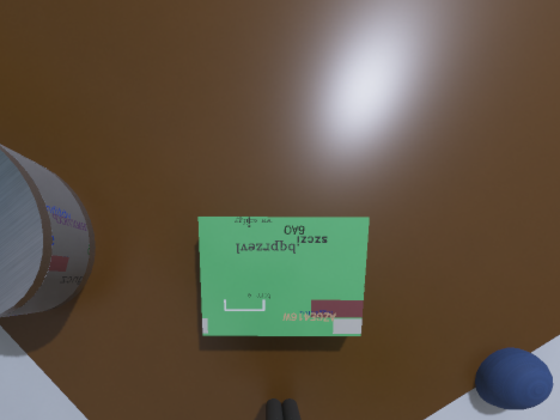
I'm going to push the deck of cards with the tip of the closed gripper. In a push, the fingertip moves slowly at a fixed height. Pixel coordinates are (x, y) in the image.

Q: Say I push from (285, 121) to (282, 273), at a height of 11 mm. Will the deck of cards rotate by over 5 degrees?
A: No
